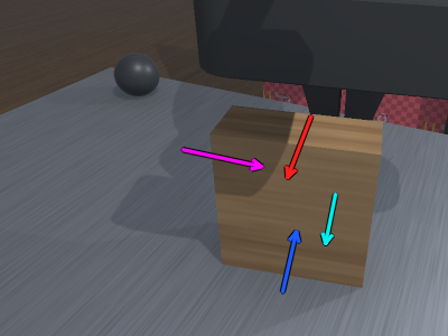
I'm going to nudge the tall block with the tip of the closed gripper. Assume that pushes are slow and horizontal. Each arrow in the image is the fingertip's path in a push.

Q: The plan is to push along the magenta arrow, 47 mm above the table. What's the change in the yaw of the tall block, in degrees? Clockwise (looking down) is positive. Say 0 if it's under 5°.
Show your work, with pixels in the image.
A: The push goes from (183, 149) to (261, 166).
In the image, it goes mostly right.
The center of mass is at (297, 197). Projected to the push's height, it's at (298, 176).
The push's line passes through the center of mass.
Pushing right, through the center of mass, slides it with almost no turn.
Answer: 0
